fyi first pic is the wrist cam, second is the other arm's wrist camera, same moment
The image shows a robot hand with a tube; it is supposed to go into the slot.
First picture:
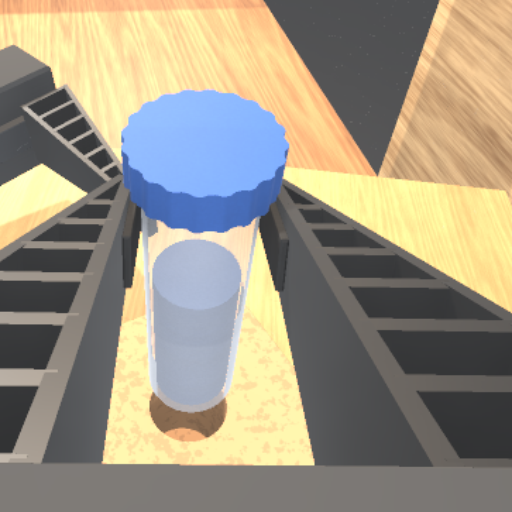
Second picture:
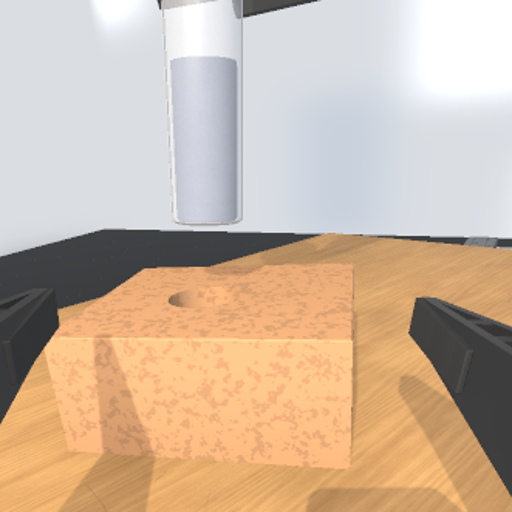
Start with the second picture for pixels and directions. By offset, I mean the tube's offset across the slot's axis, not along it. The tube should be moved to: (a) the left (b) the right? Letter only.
a
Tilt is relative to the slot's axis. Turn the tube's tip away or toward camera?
away
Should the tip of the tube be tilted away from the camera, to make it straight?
Yes
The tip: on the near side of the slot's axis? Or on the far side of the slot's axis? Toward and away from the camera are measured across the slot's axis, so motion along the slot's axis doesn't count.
Far side
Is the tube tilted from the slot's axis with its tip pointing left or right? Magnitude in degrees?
Left, 4°
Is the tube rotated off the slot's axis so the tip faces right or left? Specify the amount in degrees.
Left, 4°
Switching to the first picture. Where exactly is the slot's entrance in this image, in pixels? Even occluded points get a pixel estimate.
(188, 405)
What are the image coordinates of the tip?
(190, 374)
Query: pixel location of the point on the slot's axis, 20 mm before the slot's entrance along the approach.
(191, 377)
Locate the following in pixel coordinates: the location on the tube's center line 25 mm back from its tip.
(193, 336)
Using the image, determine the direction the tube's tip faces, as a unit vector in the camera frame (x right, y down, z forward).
[-0.03, 0.64, 0.77]
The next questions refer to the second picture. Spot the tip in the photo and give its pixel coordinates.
(207, 222)
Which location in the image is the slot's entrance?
(203, 296)
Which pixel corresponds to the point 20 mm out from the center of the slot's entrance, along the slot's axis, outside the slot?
(198, 249)
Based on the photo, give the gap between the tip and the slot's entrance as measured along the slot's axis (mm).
30.3 mm
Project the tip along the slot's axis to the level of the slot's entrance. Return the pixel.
(214, 293)
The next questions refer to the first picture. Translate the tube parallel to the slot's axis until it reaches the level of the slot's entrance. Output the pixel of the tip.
(186, 418)
